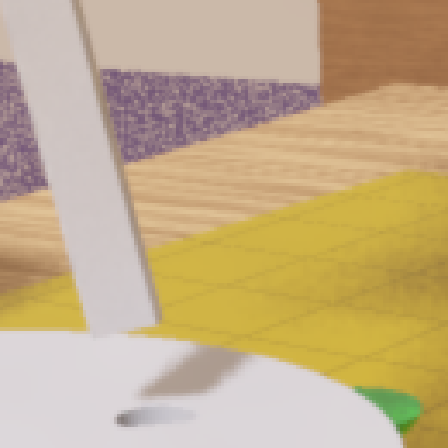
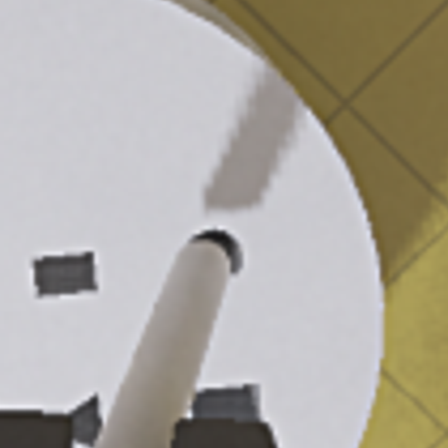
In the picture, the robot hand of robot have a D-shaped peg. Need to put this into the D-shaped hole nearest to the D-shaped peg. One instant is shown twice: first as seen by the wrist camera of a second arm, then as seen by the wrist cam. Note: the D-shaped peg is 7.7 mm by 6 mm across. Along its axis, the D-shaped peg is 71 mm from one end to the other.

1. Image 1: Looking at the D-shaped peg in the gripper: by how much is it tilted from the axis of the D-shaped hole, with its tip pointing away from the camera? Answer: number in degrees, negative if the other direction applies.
1.8
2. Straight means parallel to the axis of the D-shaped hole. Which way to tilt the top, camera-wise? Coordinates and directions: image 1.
Away from the camera.
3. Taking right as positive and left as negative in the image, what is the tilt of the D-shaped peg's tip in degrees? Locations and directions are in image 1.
10.8°
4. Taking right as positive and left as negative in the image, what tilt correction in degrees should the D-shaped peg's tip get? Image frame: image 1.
-10.8°
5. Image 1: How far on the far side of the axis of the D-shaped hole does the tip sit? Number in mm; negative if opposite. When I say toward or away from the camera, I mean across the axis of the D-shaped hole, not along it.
1
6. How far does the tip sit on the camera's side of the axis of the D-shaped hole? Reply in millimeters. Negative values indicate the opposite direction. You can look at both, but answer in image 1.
-1
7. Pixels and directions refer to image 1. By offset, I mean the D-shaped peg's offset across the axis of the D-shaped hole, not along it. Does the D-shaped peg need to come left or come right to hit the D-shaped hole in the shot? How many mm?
Right, 2 mm
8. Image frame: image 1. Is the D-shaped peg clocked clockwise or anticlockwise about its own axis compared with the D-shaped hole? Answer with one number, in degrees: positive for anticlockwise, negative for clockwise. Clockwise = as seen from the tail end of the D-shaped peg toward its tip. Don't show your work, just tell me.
-9.3
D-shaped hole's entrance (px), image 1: [155, 416]
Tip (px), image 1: [126, 325]
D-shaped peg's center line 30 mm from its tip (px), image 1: [51, 43]
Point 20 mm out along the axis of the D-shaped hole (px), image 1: [144, 228]
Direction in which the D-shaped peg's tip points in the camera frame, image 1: [0.20, 0.92, 0.33]
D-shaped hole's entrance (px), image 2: [212, 259]
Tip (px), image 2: [201, 268]
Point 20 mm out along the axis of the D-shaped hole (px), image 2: [226, 303]
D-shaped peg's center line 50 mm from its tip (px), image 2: [146, 419]
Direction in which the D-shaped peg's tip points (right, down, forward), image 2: [0.19, -0.34, 0.92]
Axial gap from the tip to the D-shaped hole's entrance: 10 mm
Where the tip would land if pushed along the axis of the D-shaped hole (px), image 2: [195, 248]
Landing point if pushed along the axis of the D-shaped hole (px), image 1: [132, 413]
